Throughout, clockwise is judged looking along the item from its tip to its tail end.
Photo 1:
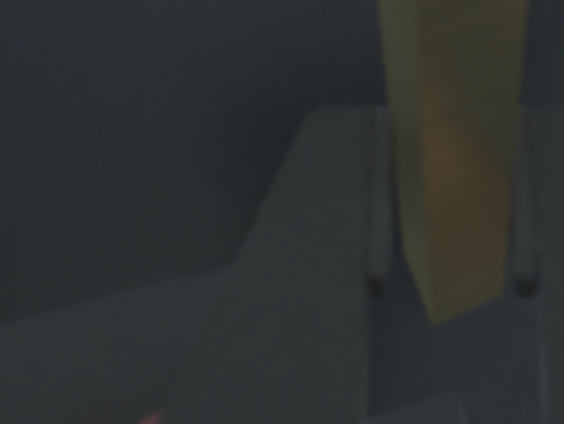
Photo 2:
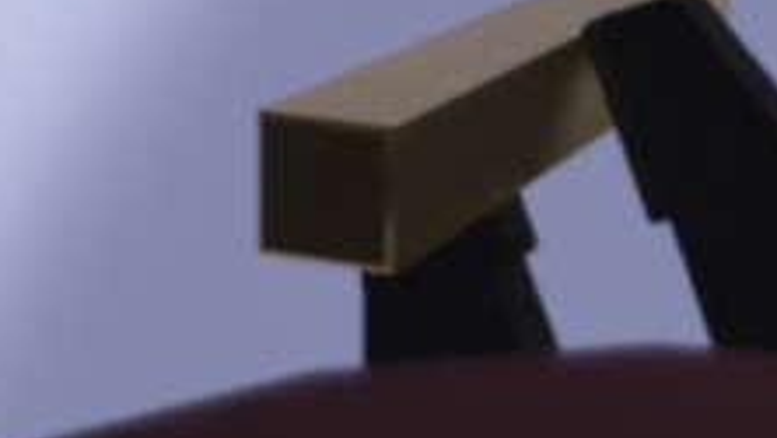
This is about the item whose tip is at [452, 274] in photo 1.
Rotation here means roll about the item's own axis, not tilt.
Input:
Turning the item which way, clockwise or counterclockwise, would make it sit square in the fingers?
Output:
Counterclockwise
